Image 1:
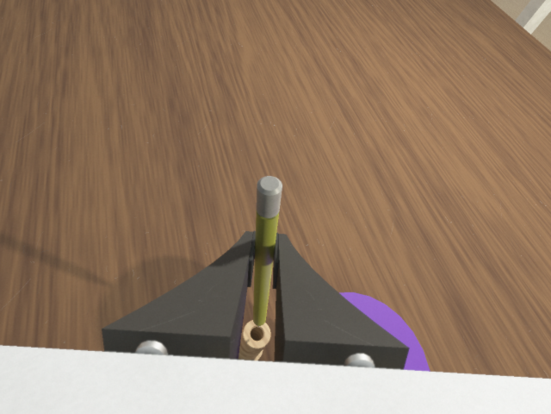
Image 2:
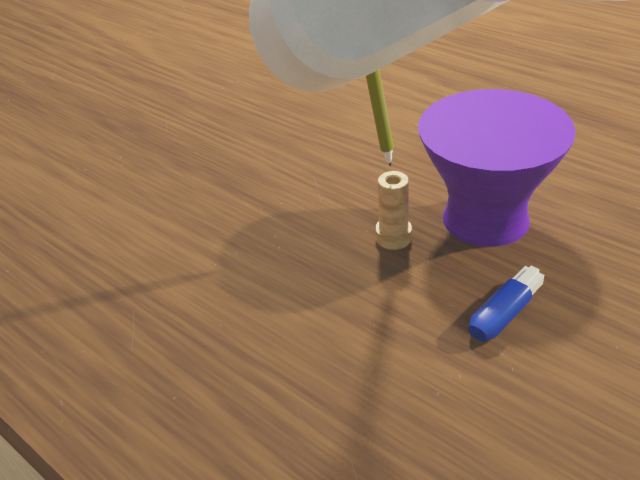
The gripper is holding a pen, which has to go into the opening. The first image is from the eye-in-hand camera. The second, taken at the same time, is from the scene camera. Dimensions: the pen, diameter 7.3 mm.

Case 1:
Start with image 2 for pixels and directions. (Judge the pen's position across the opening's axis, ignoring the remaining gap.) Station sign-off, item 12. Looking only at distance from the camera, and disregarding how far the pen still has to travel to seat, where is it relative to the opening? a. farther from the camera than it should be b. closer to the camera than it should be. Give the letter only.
a

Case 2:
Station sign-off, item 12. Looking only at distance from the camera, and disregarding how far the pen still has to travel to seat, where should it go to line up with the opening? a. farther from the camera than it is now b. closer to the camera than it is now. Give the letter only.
b

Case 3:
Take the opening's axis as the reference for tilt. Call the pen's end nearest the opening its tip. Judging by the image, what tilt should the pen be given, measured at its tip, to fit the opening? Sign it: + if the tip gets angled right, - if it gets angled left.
-8°

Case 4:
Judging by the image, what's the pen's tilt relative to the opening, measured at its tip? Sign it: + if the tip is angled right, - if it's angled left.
8°

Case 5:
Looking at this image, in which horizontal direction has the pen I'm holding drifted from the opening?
To the left.

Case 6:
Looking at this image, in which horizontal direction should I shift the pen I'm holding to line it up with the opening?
To the right.

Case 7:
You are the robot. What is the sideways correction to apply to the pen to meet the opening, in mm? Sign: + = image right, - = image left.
+2 mm

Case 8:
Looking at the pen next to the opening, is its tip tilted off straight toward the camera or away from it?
Its tip is tilted off away from the camera.

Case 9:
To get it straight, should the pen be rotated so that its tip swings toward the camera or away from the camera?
Toward the camera
